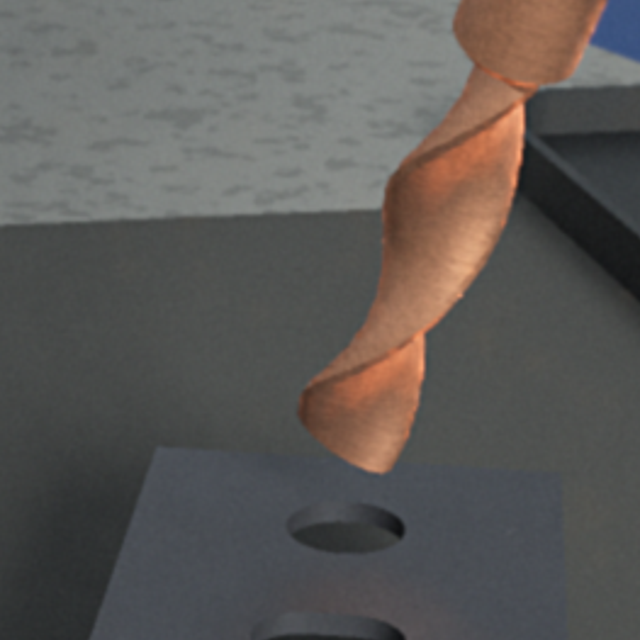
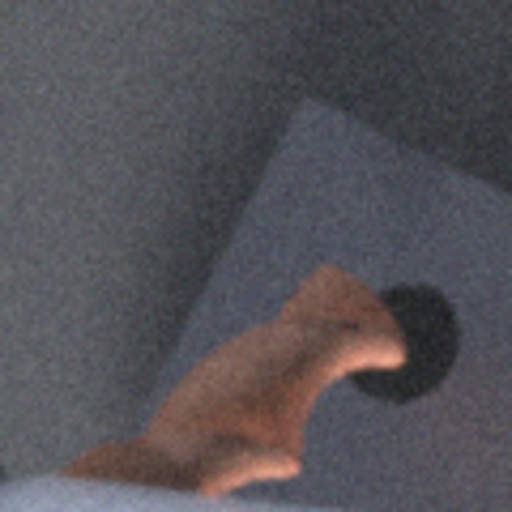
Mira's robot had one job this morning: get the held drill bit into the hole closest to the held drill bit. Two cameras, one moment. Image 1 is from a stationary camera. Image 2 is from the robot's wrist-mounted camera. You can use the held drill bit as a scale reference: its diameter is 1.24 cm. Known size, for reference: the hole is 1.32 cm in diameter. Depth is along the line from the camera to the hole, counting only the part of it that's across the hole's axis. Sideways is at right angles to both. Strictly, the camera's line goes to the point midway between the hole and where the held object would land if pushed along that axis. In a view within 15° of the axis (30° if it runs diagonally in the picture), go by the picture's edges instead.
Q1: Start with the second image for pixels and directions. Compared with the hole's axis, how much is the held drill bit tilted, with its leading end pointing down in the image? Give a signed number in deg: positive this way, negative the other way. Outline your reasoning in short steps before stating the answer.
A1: Leading end at (358, 315)
30 mm back along its center line: (253, 411)
If it were straight, that would be at (216, 256)
The difference has a component of 129.2 px down in the image
At about 11.81 px/mm, that's 129.2 / 11.81 = 10.9 mm
Its tail end leans asin(10.9 / 30) = 21° that way, so its leading end points up in the image
So: -21

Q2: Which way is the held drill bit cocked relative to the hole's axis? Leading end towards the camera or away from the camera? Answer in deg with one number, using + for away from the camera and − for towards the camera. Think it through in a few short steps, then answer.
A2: Leading end at (358, 315)
30 mm back along its center line: (253, 411)
If it were straight, that would be at (216, 256)
The difference has a component of 75.4 px towards the camera
At about 10.33 px/mm, that's 75.4 / 10.33 = 7.3 mm
Its tail end leans asin(7.3 / 30) = 14° that way, so its leading end points away from the camera
So: 14
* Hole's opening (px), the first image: (345, 527)
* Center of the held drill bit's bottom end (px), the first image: (344, 438)
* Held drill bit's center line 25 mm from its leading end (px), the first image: (415, 273)
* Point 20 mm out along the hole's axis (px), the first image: (352, 357)
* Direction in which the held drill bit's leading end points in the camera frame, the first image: [-0.27, 0.71, 0.65]
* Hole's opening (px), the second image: (399, 341)
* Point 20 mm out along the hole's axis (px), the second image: (318, 308)
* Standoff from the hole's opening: 10.3 mm
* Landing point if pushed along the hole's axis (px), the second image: (398, 332)
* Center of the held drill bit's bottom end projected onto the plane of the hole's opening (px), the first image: (340, 523)
